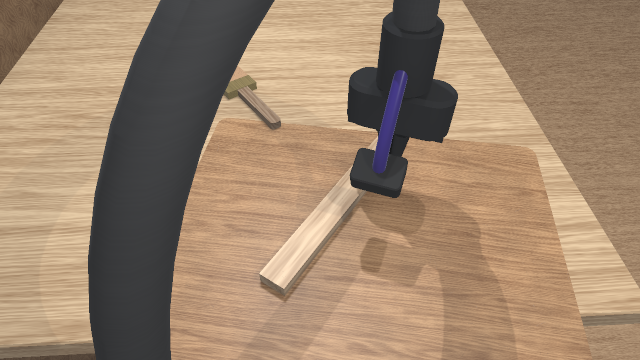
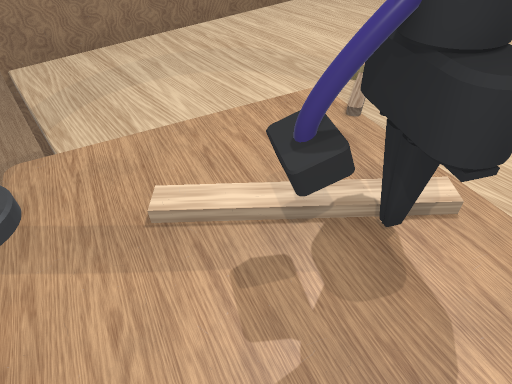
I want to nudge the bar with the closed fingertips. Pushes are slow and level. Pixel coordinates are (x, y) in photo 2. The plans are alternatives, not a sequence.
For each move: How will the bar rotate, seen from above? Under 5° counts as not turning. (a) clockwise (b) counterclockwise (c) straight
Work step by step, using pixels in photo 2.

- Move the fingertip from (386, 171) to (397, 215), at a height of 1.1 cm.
Center of mass: (302, 199)
Looking along the push, its line passes 8.0 cm left of the center of mass.
Pushing on the left turns it clockwise.
Answer: a

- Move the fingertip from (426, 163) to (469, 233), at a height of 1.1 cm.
Center of mass: (302, 199)
Looking along the push, its line passes 12.8 cm left of the center of mass.
Pushing on the left turns it clockwise.
Answer: a

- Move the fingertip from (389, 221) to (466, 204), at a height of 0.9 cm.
Center of mass: (302, 199)
Looking along the push, its line passes 4.7 cm right of the center of mass.
The fingertip meets that side 76° from head-on, so it slides along it, and the force ends up near the center of mass.
Answer: c
